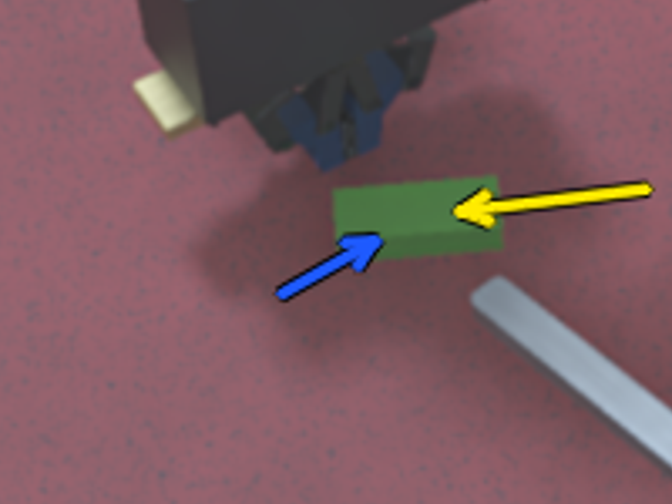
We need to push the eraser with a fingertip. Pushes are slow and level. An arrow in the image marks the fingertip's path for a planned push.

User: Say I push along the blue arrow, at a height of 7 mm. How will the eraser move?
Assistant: It slides, and turns clockwise by about 10° (seen from above).
